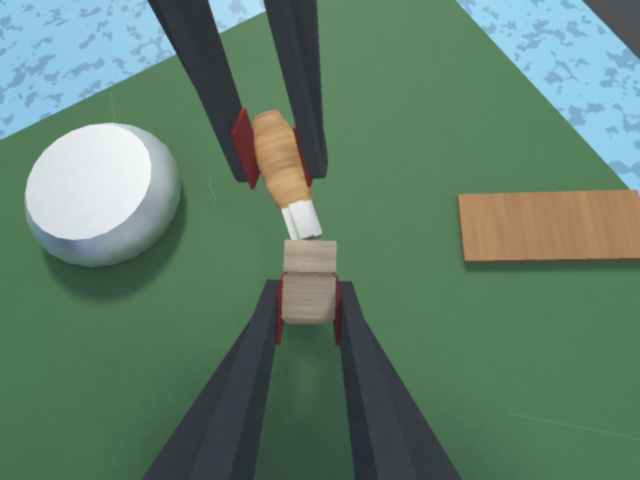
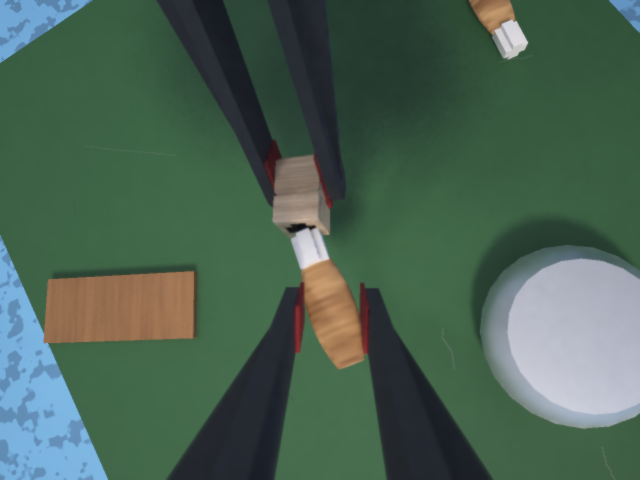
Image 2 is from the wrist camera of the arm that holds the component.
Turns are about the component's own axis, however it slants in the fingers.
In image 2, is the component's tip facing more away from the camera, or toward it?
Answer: away
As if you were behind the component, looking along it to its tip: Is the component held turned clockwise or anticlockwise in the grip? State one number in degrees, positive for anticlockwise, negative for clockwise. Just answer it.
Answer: 13
